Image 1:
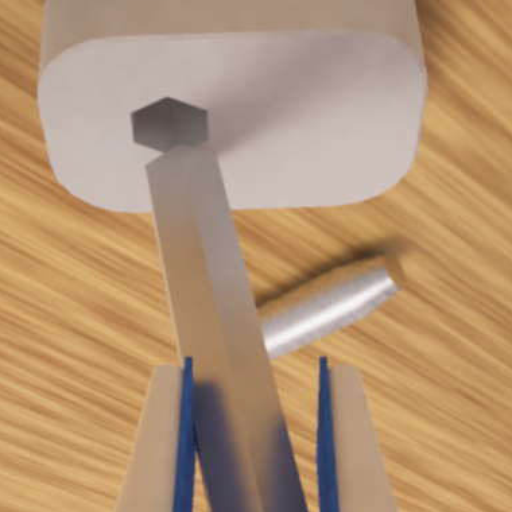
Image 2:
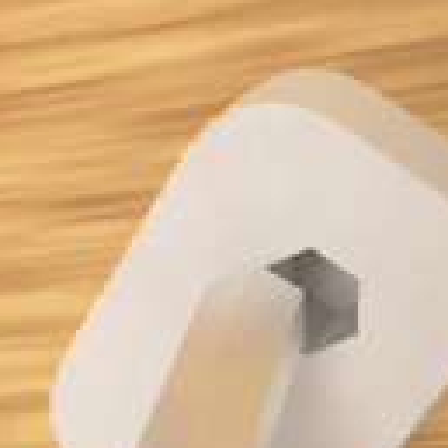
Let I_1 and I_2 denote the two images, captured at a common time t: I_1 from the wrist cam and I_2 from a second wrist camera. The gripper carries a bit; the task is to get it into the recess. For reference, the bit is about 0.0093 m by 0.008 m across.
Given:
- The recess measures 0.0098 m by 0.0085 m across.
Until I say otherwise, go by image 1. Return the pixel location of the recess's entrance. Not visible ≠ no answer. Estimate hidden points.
(170, 126)
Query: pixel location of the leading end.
(181, 173)
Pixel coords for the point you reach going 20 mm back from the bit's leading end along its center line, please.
(209, 298)
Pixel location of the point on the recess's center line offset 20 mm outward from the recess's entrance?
(171, 271)
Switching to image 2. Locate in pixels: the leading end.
(257, 307)
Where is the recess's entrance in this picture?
(308, 302)
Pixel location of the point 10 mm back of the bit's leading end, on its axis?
(231, 375)
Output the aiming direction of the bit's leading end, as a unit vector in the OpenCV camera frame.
[0.26, -0.60, 0.76]
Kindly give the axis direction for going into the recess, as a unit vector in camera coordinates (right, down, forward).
[0.34, -0.41, 0.84]
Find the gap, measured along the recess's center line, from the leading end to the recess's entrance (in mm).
4
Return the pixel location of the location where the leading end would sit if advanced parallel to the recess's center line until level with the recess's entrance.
(270, 290)
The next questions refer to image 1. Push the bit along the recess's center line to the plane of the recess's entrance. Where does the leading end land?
(181, 145)
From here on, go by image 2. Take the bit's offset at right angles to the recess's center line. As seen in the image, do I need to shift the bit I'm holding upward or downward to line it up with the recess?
downward
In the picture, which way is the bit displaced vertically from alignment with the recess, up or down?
Up
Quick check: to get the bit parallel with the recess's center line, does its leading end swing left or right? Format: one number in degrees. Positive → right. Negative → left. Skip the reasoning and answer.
5
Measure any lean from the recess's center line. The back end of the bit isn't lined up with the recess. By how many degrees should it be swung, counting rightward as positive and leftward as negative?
-5°
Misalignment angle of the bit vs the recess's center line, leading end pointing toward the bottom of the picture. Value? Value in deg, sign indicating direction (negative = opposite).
-12
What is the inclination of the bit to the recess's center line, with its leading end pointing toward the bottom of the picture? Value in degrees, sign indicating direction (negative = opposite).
-12
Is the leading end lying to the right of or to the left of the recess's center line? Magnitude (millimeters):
3 mm left
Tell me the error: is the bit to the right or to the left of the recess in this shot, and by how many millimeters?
To the left, 3 millimeters
